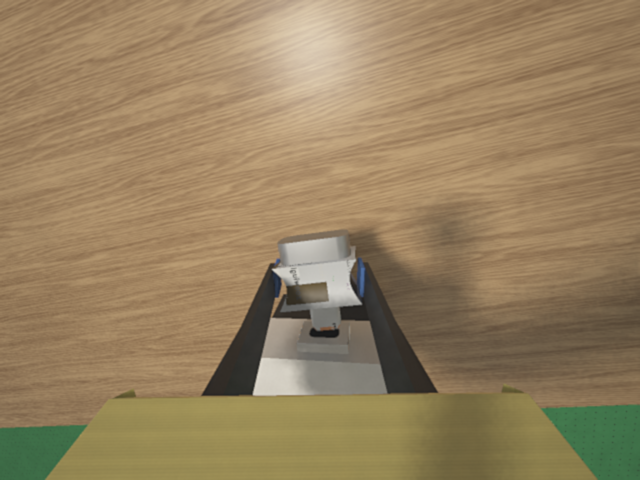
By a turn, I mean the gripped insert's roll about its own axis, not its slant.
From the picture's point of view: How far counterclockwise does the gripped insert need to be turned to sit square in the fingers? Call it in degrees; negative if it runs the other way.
6
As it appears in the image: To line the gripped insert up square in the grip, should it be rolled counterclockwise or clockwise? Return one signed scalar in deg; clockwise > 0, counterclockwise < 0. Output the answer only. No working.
-6
